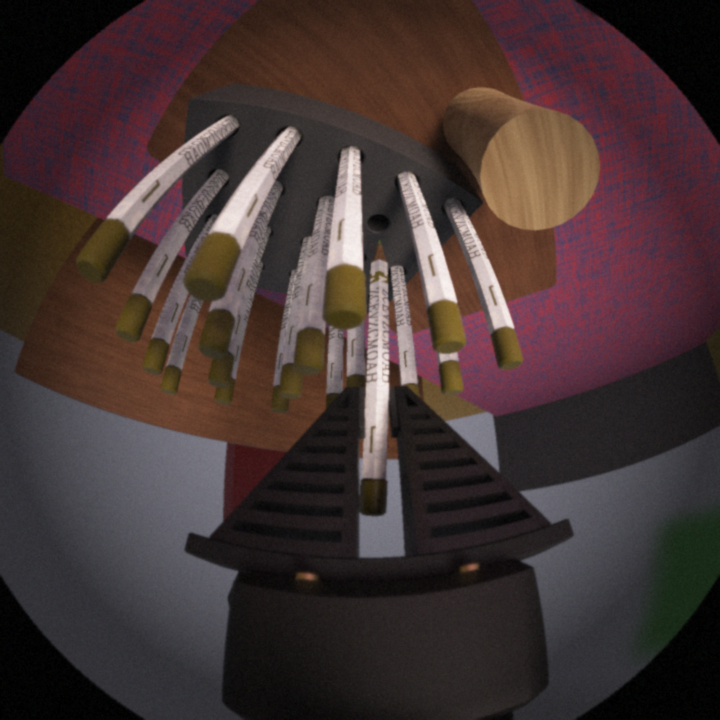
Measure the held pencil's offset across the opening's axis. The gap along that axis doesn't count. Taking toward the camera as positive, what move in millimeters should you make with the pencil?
7.9 mm
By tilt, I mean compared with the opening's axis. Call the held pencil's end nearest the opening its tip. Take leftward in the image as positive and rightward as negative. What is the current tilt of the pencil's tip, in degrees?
-3°
